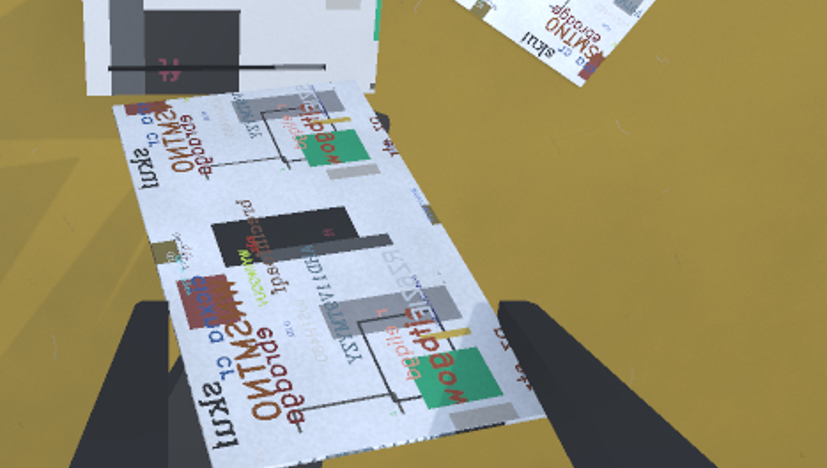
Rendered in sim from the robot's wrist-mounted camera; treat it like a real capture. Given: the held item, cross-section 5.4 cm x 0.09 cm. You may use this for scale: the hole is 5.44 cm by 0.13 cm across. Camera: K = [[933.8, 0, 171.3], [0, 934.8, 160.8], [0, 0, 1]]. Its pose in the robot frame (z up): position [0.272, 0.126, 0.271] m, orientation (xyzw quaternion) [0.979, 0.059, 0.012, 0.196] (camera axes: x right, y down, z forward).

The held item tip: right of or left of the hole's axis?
Right
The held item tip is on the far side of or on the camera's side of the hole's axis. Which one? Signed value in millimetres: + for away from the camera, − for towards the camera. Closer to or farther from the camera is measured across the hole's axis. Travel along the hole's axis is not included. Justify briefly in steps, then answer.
Tip at (235, 93), hole at (216, 68)
Gap along the axis ≈ 35.7 mm
Pushed straight in, it lands at (226, 47)
Its miss has a component of 18.3 px towards the camera
Scale that way ≈ 3.83 px/mm
Offset = 18.3 / 3.83 = 4.8 mm
=> -4.8
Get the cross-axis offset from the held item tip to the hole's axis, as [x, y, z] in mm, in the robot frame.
[-1.8, -5.6, 0.0]
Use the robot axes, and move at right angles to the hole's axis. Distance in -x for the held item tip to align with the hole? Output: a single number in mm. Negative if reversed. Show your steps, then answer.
Move right ≈ -3.4 mm, along [0.95, 0.30, 0.00]
Move away from the camera ≈ 4.8 mm, along [0.30, -0.95, 0.00]
x: -3.4 × 0.95 + 4.8 × 0.3 = -1.8 mm
=> 1.8
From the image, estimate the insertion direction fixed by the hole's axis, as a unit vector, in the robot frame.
[0.00, 0.00, -1.00]
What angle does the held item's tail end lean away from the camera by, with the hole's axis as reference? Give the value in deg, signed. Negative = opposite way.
22
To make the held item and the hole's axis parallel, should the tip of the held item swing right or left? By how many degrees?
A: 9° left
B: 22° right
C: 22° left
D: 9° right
D
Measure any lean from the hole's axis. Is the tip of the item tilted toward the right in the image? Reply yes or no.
no
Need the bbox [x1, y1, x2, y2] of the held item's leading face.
[118, 79, 348, 108]
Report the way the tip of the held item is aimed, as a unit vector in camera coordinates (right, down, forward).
[-0.22, -0.66, 0.72]
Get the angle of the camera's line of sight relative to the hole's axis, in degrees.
17
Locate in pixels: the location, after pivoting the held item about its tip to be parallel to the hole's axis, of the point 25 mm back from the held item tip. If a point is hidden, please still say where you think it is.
(244, 135)
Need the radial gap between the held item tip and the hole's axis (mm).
5.9
